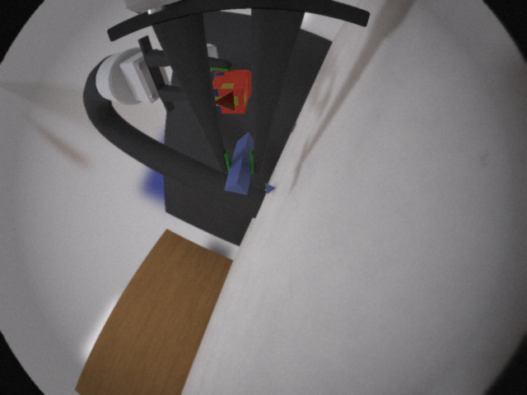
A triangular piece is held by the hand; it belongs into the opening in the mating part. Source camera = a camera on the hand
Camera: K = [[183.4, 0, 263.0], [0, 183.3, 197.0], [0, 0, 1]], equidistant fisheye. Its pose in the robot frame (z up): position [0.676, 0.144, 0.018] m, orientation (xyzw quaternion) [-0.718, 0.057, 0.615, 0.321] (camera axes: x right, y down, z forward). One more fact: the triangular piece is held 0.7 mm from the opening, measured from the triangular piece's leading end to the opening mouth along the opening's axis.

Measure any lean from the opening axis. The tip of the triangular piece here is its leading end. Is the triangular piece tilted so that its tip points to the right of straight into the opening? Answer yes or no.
yes
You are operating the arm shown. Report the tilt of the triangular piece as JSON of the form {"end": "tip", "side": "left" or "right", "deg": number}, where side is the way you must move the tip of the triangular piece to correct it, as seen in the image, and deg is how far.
{"end": "tip", "side": "left", "deg": 4}
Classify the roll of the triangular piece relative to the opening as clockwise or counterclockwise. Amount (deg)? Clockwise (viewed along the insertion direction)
20° counterclockwise
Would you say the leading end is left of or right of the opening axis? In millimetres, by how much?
17 mm right
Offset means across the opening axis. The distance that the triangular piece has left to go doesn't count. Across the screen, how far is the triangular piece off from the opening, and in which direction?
17 mm to the right
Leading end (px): [247, 139]
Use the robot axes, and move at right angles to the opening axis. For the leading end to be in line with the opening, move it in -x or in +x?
+x
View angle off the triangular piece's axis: 47°
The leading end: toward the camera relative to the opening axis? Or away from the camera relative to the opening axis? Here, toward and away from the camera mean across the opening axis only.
Away
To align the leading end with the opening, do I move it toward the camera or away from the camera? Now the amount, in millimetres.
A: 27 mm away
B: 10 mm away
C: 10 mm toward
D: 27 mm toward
D
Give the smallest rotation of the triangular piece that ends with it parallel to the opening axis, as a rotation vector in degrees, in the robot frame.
[4, -1, 1]
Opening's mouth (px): [227, 102]
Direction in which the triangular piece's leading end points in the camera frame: [0.12, -0.89, 0.44]
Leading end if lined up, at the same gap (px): [226, 102]
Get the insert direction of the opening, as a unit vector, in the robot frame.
[0.06, 0.95, 0.29]
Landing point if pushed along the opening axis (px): [247, 138]
